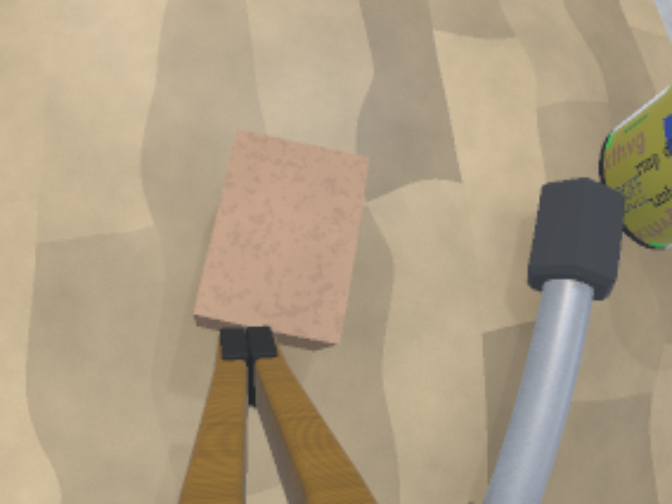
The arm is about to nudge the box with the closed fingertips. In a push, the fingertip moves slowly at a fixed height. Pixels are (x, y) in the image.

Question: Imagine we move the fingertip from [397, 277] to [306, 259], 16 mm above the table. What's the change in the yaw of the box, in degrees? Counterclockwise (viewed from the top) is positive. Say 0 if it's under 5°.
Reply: 0
